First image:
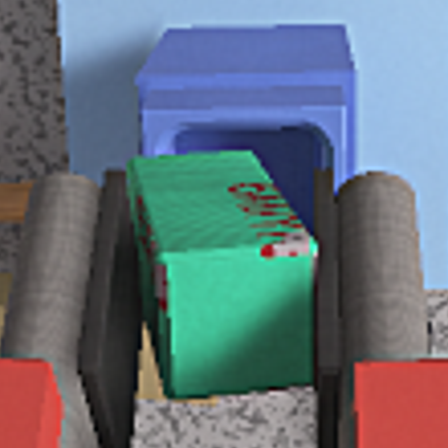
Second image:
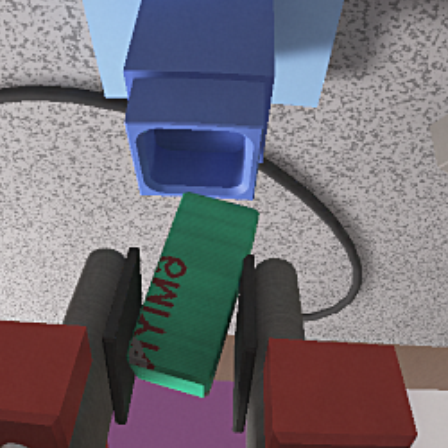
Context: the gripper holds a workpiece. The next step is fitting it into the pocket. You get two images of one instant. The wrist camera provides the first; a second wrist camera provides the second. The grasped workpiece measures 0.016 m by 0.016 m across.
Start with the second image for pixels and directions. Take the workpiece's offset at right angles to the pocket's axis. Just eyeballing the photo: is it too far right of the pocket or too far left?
It's too far right.
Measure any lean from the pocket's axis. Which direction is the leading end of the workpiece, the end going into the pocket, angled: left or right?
right
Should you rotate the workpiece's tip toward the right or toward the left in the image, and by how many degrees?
Toward the left, 13°
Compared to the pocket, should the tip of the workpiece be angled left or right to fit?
Left.
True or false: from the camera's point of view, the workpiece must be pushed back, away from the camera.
False
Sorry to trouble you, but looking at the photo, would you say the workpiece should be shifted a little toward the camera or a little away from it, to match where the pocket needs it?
toward
